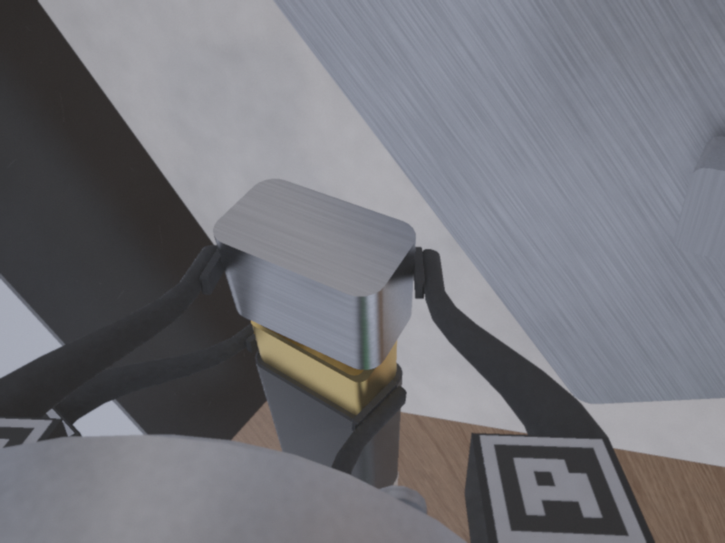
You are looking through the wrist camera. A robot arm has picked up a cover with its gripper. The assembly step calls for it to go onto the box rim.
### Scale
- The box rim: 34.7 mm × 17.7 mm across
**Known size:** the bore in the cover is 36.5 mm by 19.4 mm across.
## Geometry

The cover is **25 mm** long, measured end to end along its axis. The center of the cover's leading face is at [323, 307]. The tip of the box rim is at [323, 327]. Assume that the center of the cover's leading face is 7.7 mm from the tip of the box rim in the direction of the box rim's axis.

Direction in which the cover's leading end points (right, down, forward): [0.03, 0.67, 0.74]
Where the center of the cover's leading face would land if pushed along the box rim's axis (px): [325, 327]
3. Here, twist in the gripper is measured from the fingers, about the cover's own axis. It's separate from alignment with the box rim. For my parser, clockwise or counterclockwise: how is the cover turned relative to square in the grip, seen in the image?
clockwise
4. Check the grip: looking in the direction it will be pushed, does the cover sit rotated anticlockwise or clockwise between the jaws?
It sits rotated clockwise between the jaws.
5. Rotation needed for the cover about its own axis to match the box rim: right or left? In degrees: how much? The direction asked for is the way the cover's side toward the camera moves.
Left, 4 degrees
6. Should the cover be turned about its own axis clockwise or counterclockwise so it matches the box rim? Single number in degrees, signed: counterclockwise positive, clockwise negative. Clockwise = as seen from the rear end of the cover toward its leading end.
-4
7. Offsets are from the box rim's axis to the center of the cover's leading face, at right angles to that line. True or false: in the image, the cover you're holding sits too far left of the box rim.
False
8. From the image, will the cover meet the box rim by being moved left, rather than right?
Yes
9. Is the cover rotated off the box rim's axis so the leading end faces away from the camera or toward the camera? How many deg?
0 degrees
